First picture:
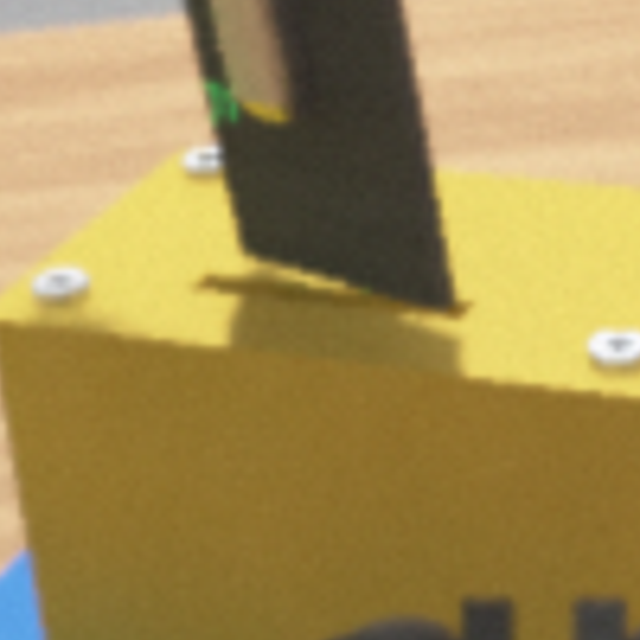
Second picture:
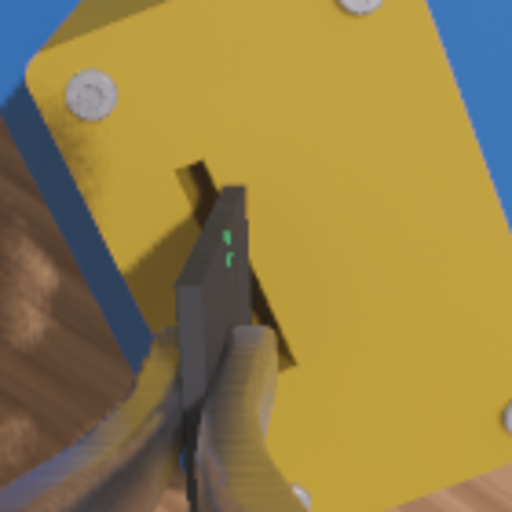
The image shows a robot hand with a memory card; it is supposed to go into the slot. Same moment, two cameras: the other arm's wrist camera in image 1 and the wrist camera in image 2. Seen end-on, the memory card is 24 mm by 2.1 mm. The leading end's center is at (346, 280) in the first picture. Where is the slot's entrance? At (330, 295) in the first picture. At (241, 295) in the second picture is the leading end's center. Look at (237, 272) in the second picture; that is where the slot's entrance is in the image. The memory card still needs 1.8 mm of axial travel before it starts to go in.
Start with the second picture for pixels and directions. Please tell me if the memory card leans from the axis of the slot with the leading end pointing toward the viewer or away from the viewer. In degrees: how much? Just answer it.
2.1° away
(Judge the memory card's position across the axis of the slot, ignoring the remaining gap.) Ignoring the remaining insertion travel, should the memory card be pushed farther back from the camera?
No.
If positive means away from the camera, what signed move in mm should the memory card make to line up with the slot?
-1.8 mm
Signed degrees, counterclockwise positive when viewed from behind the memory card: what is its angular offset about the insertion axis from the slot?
-20.7
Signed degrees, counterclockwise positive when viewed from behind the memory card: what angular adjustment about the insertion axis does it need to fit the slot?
+20.7
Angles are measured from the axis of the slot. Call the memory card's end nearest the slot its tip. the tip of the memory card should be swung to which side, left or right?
left
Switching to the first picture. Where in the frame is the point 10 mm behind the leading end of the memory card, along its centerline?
(324, 173)
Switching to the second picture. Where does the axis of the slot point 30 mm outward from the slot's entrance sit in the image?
(227, 399)
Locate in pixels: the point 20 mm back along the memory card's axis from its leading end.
(215, 368)
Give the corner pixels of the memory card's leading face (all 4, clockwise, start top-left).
(225, 183), (246, 183), (255, 400), (235, 400)
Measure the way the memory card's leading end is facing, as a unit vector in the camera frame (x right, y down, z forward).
[0.00, -0.33, 0.94]
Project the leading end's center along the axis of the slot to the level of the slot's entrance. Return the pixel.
(241, 288)
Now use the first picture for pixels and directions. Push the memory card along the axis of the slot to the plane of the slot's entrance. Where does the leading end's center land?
(348, 299)
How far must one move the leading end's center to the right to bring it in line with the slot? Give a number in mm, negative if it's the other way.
-1.5
